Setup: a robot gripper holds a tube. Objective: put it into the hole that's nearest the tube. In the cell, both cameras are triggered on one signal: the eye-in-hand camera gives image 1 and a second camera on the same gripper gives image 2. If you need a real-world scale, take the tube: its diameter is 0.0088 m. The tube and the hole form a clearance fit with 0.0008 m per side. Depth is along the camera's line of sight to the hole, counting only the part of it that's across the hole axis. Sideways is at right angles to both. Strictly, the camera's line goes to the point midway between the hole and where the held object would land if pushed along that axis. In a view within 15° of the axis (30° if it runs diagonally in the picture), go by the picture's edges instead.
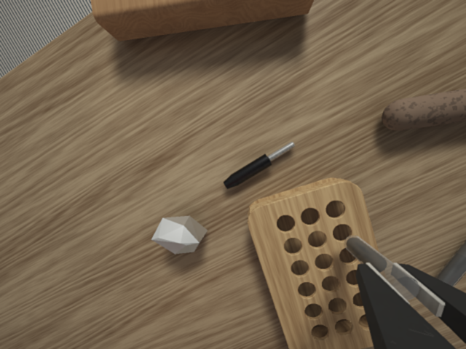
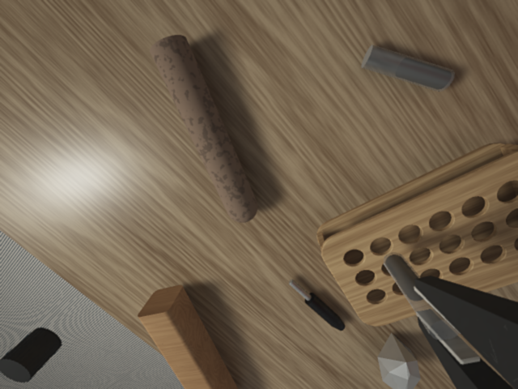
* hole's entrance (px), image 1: [342, 233]
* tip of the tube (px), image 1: [352, 242]
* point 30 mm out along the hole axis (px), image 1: [374, 260]
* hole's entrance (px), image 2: [381, 246]
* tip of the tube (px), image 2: [392, 259]
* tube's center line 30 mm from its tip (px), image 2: [432, 313]
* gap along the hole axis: 11.2 mm
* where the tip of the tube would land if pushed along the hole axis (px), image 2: [382, 246]
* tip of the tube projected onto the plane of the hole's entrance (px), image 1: [342, 234]
